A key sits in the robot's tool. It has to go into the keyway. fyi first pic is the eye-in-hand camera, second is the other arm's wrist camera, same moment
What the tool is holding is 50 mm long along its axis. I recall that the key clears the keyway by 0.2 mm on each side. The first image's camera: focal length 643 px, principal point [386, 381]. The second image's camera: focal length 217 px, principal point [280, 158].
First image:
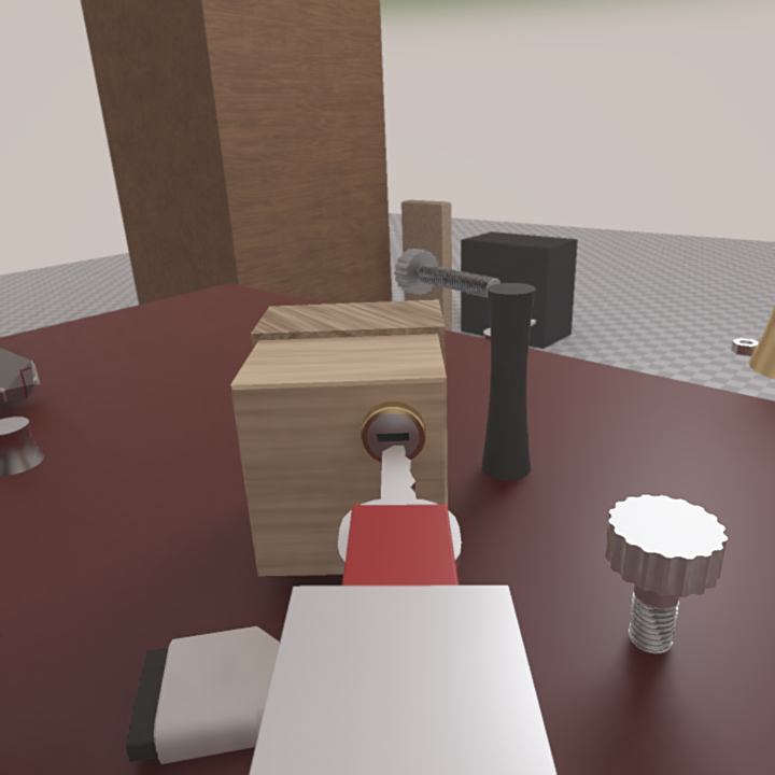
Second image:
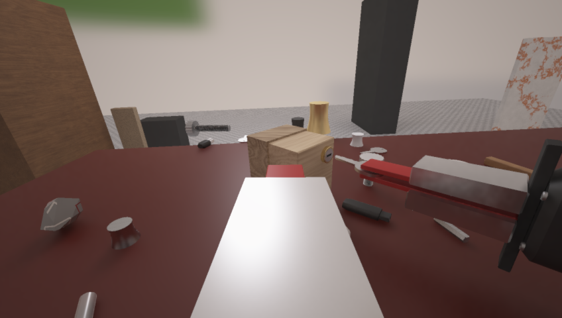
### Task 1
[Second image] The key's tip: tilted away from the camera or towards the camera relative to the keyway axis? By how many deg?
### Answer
Towards, 1.5 degrees

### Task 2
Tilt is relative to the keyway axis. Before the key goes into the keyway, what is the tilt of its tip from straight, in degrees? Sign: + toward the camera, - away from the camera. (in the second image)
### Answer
+1.5°

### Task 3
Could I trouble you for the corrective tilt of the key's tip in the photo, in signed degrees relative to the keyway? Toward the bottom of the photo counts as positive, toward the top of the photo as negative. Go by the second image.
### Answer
+3.5°

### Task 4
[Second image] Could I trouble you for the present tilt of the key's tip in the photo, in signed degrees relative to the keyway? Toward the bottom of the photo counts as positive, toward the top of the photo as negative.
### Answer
-3.5°

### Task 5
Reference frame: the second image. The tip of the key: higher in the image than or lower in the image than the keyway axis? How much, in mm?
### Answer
Higher, 0.7 mm

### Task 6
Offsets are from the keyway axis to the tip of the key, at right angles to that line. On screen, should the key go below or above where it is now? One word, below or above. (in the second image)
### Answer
below

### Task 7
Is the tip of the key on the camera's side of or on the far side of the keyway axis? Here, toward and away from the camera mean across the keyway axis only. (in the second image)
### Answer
Far side
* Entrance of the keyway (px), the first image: [393, 437]
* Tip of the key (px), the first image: [398, 448]
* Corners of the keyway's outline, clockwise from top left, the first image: [376, 433], [409, 432], [409, 440], [377, 441]
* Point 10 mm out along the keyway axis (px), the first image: [393, 454]
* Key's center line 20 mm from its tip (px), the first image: [399, 492]
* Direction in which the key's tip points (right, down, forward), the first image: [0.01, -0.43, 0.90]
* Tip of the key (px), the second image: [335, 156]
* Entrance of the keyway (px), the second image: [329, 155]
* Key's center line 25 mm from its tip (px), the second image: [357, 164]
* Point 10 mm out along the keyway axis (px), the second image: [337, 157]
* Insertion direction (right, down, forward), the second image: [-0.70, -0.26, 0.67]
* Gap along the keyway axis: 7.1 mm
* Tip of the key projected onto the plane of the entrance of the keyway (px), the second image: [329, 154]
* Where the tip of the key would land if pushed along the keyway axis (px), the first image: [398, 436]
